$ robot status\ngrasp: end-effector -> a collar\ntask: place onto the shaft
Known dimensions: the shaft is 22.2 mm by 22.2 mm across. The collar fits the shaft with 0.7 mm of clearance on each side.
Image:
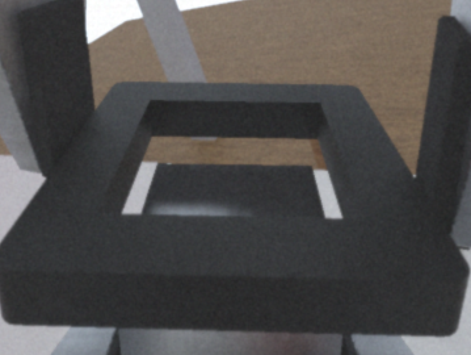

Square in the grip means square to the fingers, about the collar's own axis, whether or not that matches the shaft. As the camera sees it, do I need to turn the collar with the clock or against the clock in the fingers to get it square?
with

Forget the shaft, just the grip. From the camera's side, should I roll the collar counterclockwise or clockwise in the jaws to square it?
clockwise
